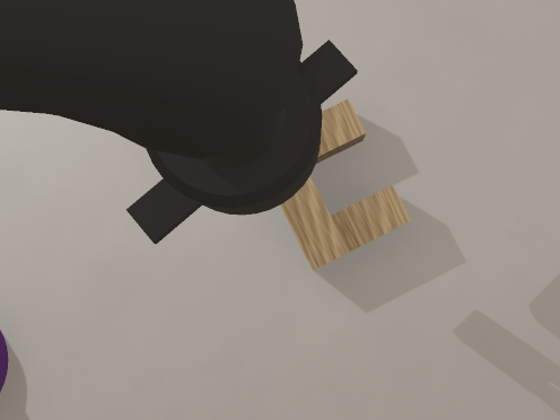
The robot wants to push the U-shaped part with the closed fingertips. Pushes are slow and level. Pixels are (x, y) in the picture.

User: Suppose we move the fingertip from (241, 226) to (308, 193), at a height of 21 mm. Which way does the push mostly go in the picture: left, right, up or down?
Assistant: right

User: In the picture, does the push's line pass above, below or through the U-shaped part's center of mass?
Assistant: Through it

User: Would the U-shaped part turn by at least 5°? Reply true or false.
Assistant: false
